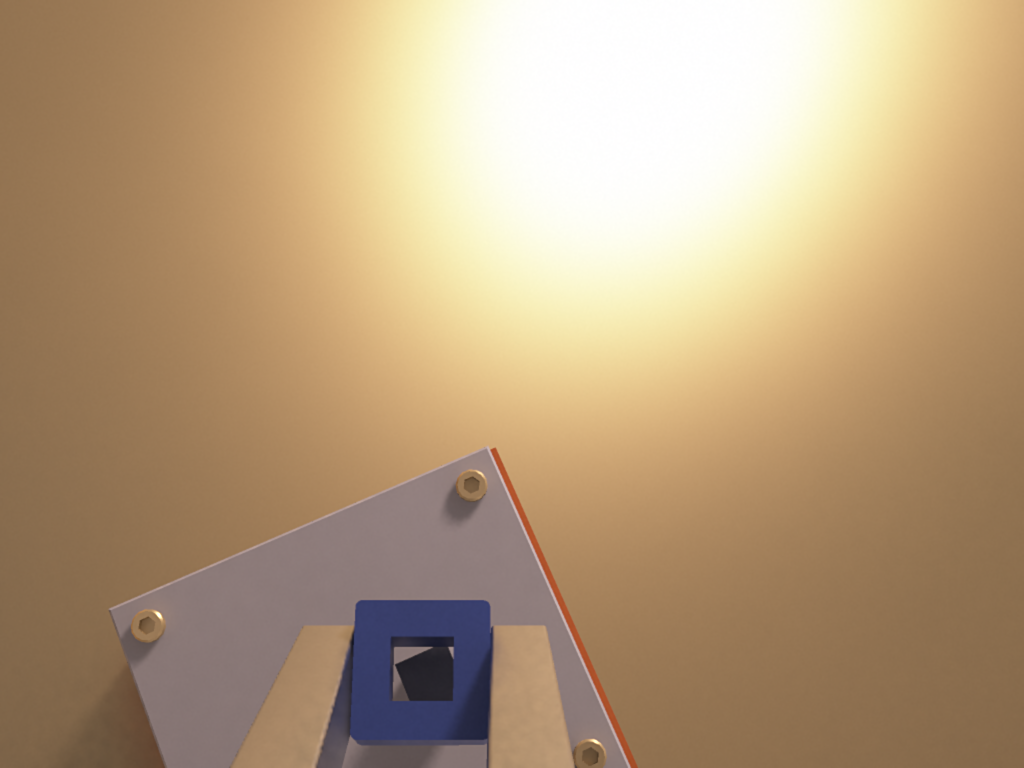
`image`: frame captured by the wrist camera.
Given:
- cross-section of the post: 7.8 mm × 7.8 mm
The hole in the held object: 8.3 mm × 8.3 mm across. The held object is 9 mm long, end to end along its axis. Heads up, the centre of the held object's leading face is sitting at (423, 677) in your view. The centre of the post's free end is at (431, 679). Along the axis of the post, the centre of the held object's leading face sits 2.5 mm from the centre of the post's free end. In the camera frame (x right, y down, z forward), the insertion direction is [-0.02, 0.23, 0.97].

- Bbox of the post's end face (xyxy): [394, 641, 467, 717]
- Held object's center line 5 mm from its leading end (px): (422, 672)
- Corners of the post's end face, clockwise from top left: (394, 664), (445, 641), (467, 693), (416, 717)
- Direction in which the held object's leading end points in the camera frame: [-0.03, 0.36, 0.93]
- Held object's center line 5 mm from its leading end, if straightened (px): (421, 677)
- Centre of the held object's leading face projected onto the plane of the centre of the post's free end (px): (424, 677)

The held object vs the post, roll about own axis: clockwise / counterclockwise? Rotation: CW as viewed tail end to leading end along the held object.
Clockwise

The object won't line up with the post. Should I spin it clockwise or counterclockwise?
Spin it 23.7° counterclockwise.

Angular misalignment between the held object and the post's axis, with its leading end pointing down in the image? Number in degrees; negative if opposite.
7.8

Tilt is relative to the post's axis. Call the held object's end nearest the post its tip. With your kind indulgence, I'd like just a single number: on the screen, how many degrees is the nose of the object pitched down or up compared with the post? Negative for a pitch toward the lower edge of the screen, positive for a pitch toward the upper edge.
-7.8°

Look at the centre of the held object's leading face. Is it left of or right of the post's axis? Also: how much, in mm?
Left, 1 mm
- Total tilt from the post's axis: 7.9 deg
